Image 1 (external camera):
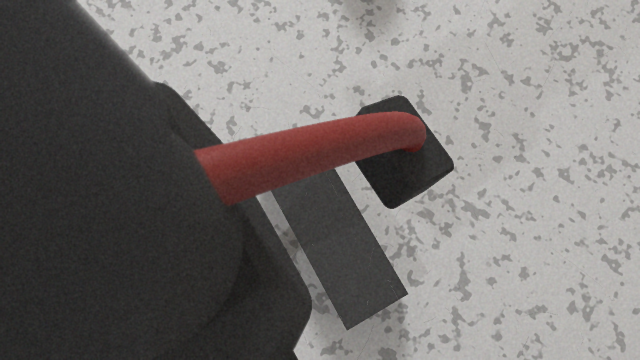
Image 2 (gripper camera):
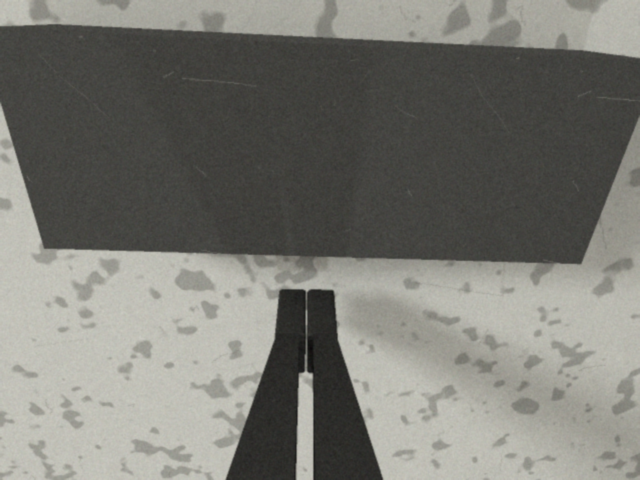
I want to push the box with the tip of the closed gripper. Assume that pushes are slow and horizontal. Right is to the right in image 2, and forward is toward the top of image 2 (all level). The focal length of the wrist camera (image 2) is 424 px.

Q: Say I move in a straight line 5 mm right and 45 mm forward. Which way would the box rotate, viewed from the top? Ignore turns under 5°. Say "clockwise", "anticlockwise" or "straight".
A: straight
